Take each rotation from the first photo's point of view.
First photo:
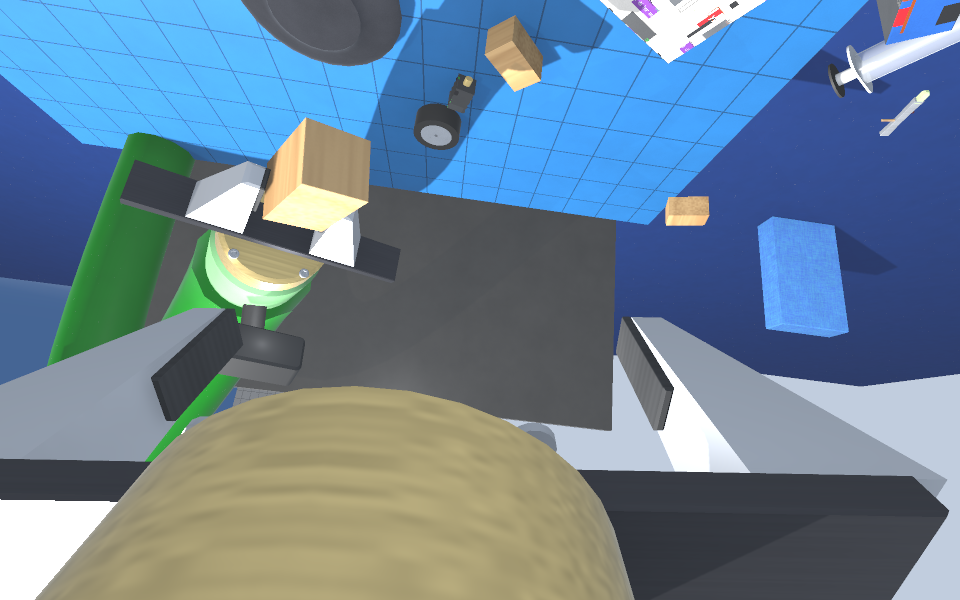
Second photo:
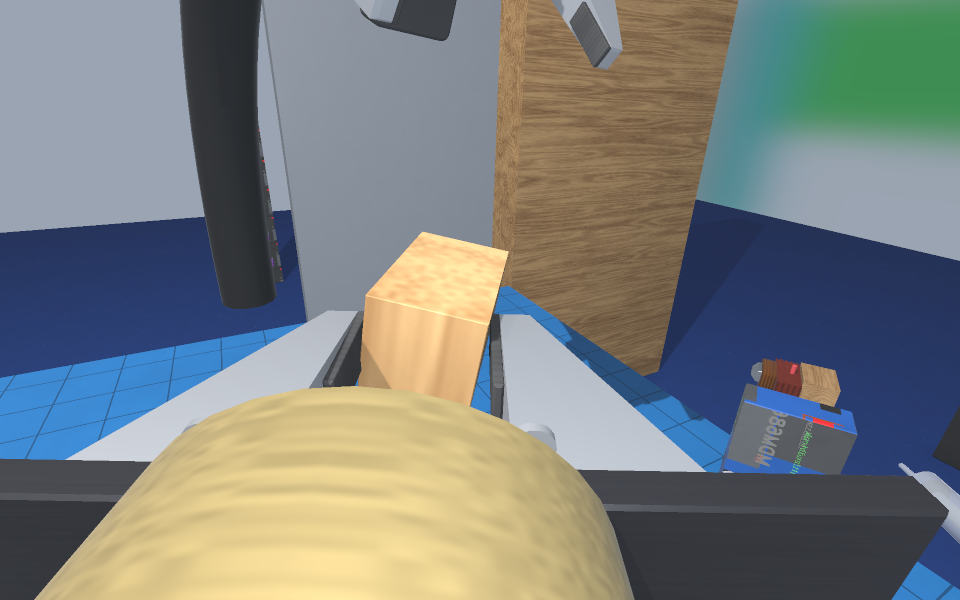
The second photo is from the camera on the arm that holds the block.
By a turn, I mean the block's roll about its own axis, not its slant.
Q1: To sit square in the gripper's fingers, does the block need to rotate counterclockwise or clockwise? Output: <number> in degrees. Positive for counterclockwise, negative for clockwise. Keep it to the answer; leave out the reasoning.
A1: -10
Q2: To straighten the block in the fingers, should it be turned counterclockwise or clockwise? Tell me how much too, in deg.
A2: Clockwise, 10 degrees
